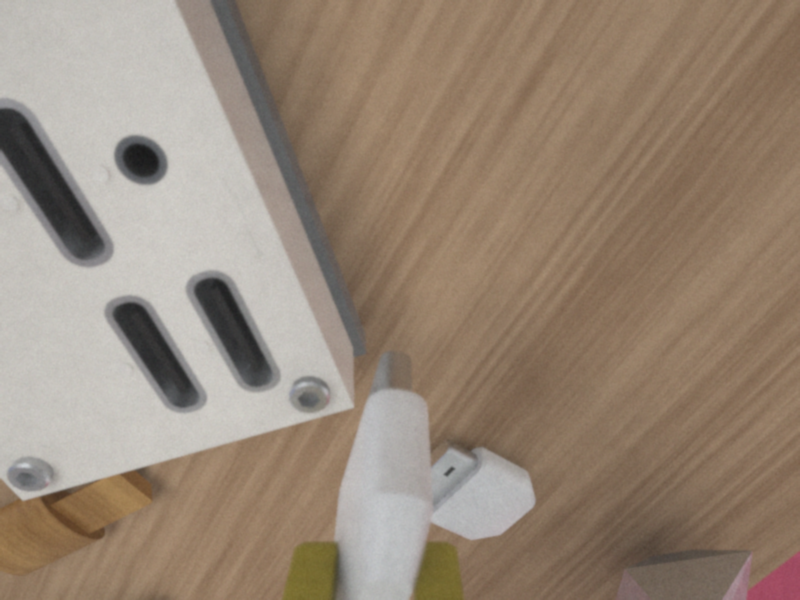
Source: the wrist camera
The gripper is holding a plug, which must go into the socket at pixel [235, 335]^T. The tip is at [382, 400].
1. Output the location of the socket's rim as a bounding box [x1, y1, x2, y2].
[194, 277, 273, 386]

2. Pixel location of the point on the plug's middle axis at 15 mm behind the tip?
[378, 492]

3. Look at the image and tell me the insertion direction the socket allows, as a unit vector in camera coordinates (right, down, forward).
[-0.09, -0.50, 0.86]

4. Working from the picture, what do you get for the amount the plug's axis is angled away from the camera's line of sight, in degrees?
46

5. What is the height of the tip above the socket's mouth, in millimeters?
9.1

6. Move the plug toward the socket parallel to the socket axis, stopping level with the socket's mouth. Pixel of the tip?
[379, 361]

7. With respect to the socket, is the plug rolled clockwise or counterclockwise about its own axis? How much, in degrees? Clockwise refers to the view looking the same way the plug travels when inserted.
30° clockwise

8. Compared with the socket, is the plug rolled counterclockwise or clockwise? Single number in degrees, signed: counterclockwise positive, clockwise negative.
-30

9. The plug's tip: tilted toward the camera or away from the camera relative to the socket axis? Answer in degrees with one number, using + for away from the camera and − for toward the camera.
-6

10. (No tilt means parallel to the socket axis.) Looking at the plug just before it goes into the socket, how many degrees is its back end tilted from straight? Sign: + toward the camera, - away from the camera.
-6°

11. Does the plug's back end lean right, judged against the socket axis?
no

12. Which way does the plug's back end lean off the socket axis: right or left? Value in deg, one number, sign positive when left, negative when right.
4

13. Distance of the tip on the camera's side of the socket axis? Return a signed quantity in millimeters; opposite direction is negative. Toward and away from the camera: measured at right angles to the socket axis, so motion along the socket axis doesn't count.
-2.6

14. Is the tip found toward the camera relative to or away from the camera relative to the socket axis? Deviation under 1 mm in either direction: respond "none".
away

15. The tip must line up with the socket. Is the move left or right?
left

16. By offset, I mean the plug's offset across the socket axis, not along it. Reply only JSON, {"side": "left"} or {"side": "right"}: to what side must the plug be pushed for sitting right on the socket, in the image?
{"side": "left"}
